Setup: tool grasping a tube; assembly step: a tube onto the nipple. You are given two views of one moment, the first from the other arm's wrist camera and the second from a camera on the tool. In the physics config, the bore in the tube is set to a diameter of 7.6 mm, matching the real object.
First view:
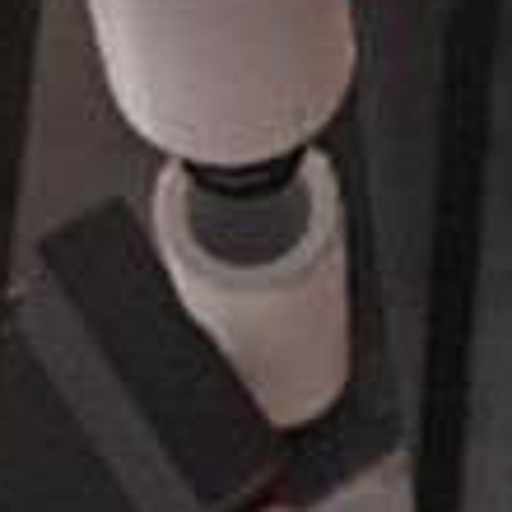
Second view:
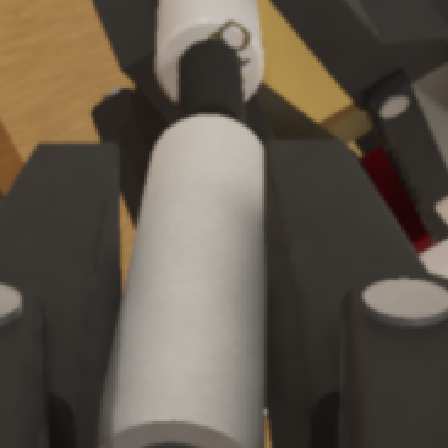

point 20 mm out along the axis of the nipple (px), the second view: [215, 241]
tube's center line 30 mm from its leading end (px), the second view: [189, 351]
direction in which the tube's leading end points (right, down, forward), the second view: [0.07, -0.38, 0.92]
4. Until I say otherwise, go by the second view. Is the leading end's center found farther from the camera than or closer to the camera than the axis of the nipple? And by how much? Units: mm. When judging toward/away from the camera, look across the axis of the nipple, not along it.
closer, 1.2 mm
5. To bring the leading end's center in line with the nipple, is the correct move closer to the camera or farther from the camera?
farther
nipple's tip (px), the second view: [211, 127]
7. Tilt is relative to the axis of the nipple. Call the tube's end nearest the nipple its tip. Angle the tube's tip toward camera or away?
toward
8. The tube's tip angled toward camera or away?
away
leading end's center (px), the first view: [247, 206]
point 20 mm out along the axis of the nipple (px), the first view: [261, 284]
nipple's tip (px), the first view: [244, 162]
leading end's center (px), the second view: [209, 167]
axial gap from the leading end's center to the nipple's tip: 9.6 mm
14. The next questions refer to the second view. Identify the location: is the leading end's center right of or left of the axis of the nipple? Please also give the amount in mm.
left, 0.4 mm
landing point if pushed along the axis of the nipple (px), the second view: [208, 117]
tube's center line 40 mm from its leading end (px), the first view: [275, 345]
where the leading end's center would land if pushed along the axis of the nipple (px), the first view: [239, 142]
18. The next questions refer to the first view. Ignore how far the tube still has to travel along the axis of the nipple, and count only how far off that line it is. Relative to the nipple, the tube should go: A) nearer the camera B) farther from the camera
A
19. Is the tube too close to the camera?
No.
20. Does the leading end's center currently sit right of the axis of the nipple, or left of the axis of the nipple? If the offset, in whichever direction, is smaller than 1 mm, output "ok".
ok
